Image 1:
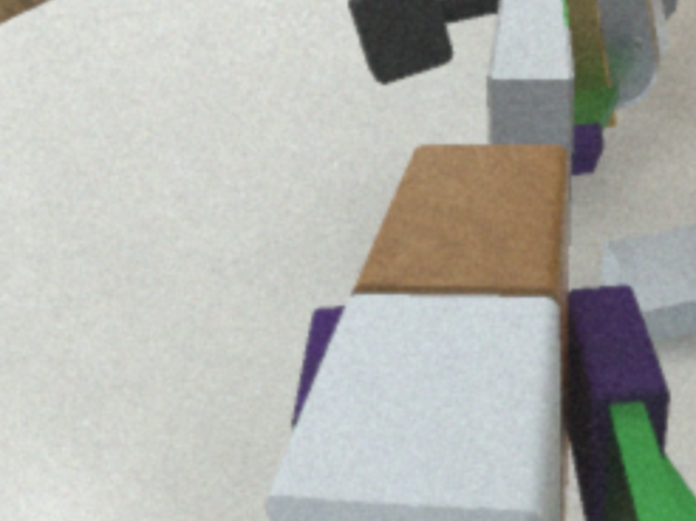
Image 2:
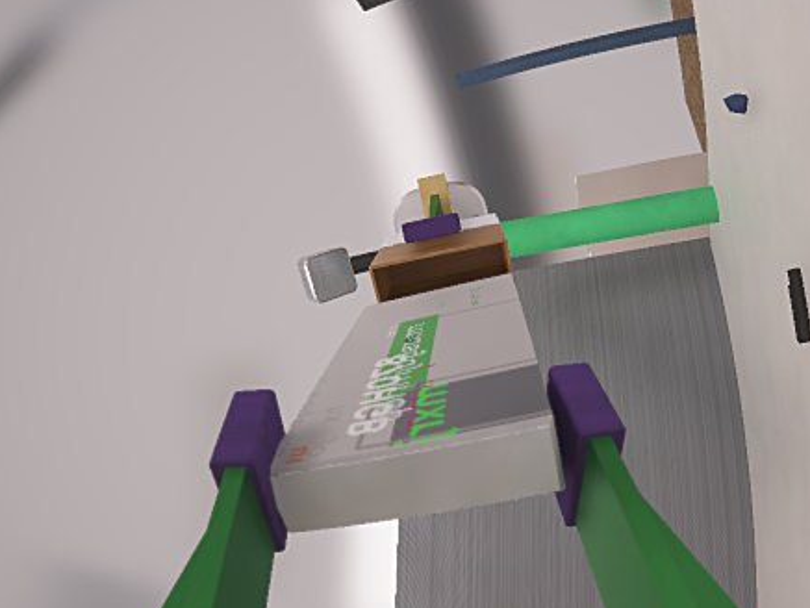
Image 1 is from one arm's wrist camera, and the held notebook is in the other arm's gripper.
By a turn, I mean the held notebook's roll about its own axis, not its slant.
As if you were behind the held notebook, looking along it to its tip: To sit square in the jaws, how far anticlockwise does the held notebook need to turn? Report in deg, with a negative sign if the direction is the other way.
-11
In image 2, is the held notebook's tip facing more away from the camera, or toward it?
Away
